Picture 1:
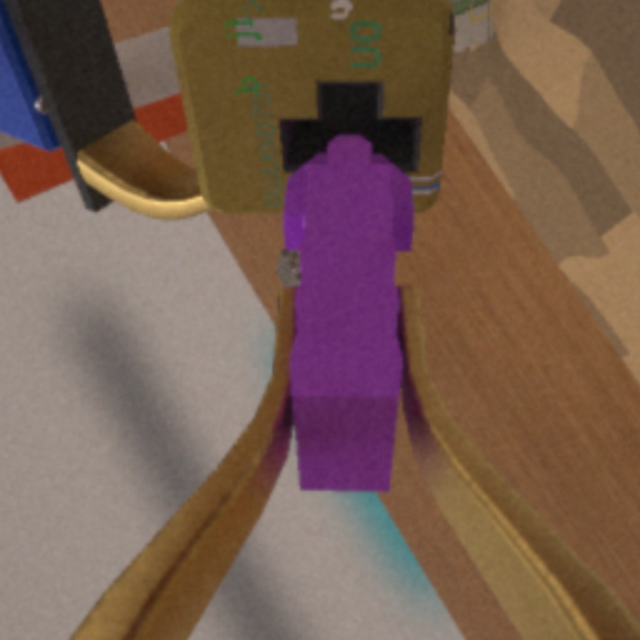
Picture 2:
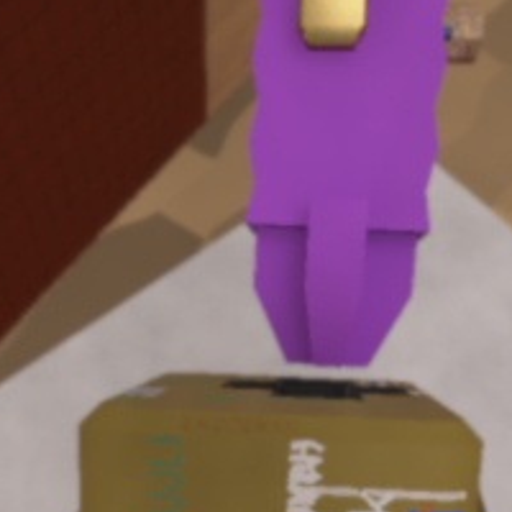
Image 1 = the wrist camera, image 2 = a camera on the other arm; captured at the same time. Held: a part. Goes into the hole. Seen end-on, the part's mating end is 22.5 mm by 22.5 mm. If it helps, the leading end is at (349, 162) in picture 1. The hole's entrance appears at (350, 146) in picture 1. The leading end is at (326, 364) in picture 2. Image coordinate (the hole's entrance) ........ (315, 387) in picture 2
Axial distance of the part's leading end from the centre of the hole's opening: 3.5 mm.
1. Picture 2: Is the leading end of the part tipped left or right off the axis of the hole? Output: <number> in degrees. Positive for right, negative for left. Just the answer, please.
-1

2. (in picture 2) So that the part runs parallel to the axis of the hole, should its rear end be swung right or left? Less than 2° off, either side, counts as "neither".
neither

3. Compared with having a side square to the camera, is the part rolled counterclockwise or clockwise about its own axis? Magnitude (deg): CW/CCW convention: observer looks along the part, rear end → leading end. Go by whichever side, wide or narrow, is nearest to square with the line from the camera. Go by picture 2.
Counterclockwise, 1°

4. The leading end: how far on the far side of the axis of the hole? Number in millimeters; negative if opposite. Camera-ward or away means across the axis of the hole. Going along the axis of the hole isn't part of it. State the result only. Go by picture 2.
0

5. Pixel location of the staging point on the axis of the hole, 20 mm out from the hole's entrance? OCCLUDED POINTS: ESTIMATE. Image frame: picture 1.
(348, 207)

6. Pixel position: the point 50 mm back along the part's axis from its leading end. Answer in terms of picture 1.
(346, 357)

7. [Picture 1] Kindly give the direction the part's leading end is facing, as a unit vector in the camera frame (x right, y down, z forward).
[0.02, -0.73, 0.68]

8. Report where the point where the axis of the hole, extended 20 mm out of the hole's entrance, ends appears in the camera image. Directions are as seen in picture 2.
(322, 250)

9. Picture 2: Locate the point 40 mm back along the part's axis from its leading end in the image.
(347, 75)

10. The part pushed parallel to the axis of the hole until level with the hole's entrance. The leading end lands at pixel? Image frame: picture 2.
(325, 387)

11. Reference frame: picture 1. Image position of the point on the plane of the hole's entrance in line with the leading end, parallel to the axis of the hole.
(349, 152)
